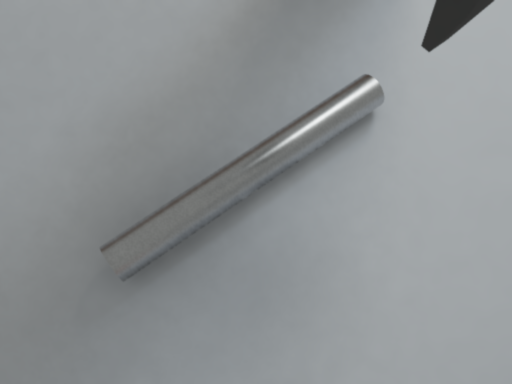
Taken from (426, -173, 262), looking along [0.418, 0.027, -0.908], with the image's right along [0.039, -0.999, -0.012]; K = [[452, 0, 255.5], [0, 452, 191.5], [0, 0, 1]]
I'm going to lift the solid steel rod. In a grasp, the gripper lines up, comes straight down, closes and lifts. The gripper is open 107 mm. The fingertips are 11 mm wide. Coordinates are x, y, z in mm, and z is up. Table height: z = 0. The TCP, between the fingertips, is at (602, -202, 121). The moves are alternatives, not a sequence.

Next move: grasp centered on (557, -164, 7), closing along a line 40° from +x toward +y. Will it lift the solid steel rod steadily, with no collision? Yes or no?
Yes

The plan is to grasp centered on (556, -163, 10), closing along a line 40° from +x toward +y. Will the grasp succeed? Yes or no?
Yes

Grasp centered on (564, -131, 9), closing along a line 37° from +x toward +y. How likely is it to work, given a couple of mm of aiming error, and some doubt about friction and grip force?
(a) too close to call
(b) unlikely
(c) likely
a

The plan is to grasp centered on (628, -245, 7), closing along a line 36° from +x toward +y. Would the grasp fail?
Yes

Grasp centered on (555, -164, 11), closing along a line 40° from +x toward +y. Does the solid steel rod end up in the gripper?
Yes

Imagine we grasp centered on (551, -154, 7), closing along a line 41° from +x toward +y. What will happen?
It's held firmly, and lifts cleanly.

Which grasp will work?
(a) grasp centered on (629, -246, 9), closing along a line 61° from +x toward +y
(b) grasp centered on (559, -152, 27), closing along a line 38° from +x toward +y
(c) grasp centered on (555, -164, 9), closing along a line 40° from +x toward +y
(c)
